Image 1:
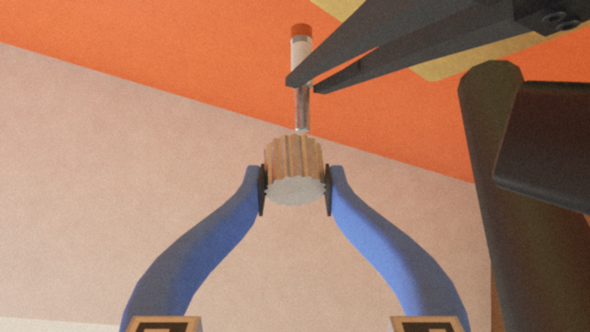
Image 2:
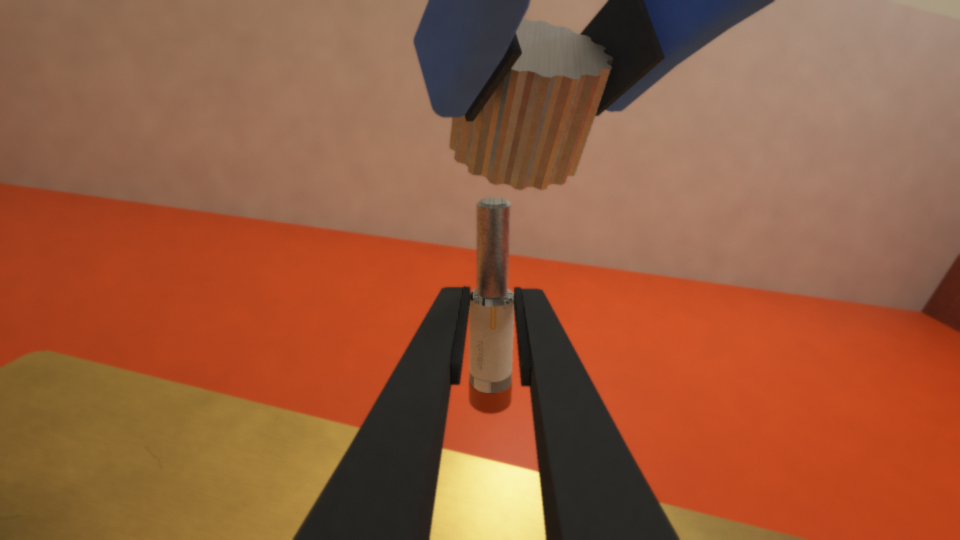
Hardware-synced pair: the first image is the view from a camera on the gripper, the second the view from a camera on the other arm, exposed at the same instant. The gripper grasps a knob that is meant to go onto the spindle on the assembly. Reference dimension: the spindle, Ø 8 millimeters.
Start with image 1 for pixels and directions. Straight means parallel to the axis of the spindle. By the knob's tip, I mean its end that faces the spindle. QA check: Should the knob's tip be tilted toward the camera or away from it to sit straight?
The tip should be tilted 23° toward the camera.
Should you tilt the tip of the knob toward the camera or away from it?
toward
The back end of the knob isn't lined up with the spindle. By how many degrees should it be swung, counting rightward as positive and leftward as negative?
-3°
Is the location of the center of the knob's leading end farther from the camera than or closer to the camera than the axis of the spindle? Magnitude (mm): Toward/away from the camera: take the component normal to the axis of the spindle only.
0.2 mm farther
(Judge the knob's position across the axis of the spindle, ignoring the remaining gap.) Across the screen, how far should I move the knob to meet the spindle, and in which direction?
5.4 mm to the right
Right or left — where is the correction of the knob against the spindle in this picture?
Right
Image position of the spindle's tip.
(302, 131)
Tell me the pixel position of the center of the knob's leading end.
(292, 151)
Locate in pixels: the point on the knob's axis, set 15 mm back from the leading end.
(294, 176)
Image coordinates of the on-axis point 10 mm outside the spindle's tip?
(303, 149)
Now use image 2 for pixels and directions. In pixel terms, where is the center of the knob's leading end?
(514, 151)
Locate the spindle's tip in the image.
(493, 200)
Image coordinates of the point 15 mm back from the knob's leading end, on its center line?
(527, 88)
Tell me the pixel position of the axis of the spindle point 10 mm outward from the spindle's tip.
(494, 158)
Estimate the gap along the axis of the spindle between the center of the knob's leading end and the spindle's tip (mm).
11.1
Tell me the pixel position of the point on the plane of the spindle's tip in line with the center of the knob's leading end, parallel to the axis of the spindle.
(512, 197)
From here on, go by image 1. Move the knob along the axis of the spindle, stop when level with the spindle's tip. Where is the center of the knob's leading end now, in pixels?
(292, 131)
